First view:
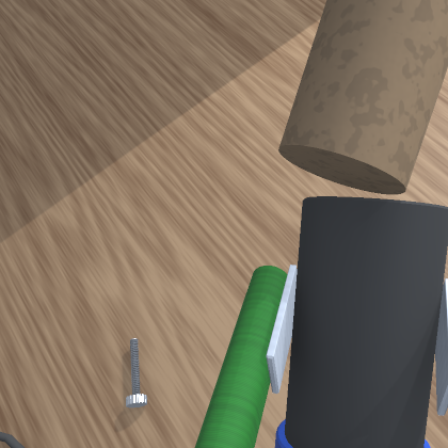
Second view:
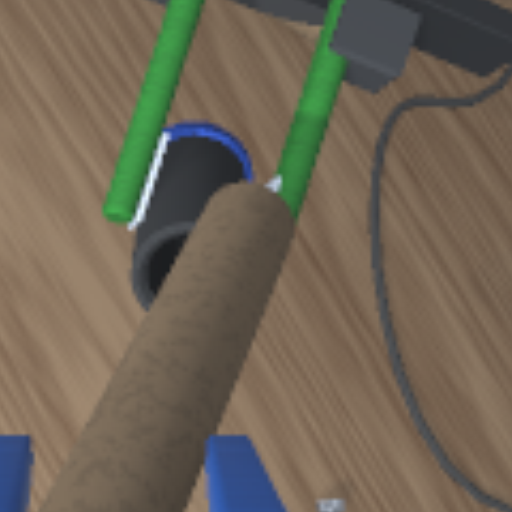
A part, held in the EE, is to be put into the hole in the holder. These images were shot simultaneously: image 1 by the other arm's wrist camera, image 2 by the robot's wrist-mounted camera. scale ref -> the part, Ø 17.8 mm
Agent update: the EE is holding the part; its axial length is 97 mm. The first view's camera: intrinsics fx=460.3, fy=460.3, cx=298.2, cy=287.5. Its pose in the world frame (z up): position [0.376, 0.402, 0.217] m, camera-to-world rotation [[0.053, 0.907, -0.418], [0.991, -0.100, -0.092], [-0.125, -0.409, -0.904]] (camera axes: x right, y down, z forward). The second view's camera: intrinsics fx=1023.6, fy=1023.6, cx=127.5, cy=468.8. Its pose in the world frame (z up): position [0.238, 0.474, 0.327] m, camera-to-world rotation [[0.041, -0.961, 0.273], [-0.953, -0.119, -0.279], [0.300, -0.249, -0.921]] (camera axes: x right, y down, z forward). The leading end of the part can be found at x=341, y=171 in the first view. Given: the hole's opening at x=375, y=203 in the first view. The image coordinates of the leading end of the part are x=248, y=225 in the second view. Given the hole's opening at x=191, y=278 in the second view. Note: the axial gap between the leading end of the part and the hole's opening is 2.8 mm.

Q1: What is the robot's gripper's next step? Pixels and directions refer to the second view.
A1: Tilt the part's rear end 14 deg to the right, pivoting on its leading end. Move the part 11.3 mm to the left and 12.8 mm further from the camera. Then push it straight in.
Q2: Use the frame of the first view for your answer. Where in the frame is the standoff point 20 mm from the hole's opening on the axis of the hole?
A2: x=387, y=79
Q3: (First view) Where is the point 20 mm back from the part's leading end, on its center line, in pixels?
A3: x=390, y=25
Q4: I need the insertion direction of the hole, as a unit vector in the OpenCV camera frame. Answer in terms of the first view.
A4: [-0.08, 0.99, 0.13]
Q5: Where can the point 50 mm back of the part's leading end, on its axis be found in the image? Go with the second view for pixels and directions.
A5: x=177, y=376
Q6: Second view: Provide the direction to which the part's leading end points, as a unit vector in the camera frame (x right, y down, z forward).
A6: [0.31, -0.64, 0.71]
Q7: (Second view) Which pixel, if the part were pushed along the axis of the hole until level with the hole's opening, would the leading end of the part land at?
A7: x=248, y=218
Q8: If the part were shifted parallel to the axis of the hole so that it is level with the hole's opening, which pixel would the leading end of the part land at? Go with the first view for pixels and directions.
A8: x=339, y=193
